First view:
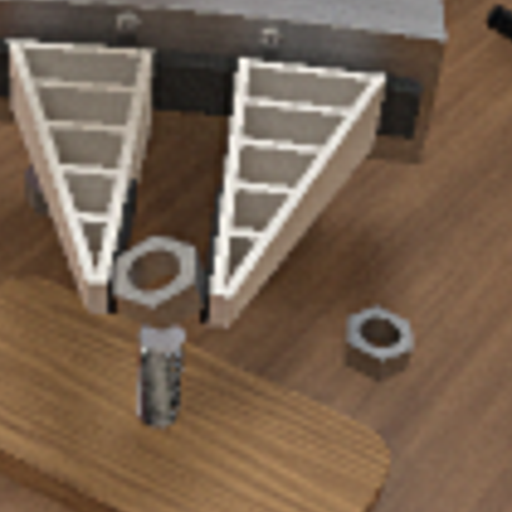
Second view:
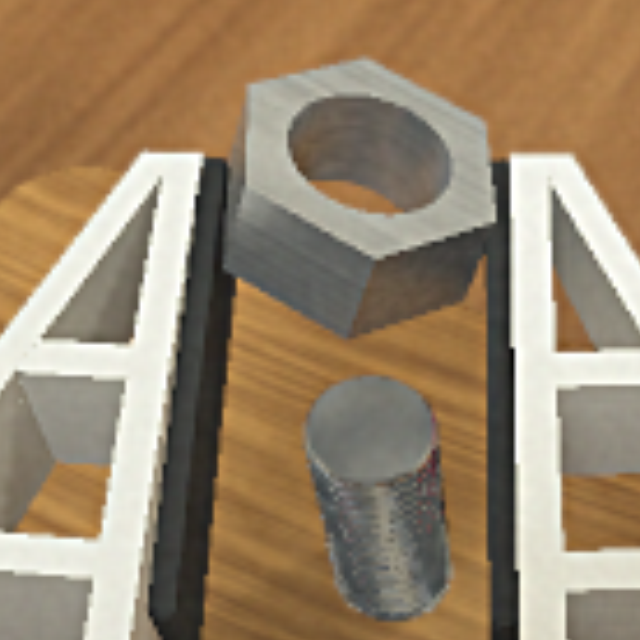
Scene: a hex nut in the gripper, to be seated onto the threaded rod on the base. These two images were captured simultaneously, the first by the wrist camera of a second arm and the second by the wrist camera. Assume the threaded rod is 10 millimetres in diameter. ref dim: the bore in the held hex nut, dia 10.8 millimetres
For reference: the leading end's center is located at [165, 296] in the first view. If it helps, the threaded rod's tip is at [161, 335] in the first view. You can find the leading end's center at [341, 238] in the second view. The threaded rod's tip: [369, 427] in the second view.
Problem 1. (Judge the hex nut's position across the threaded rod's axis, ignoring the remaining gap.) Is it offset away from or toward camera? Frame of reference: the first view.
Toward
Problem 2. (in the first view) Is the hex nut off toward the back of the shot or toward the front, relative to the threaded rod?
Toward the front
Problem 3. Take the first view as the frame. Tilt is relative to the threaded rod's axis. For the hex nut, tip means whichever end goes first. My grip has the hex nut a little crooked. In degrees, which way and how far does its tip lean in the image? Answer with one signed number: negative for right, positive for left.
-17°
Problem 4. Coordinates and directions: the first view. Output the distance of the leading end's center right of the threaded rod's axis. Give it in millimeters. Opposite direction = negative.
+0.4
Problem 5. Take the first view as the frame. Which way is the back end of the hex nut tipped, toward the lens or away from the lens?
Toward the lens
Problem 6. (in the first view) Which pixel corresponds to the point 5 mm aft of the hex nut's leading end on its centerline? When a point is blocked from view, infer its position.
[158, 281]
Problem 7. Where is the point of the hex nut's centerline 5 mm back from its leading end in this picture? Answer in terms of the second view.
[358, 188]
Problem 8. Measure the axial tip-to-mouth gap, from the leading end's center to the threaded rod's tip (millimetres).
17.1 mm
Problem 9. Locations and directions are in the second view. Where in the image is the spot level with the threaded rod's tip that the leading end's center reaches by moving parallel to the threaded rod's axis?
[360, 367]
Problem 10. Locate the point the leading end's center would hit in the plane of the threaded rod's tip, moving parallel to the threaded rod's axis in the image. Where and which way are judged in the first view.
[162, 353]
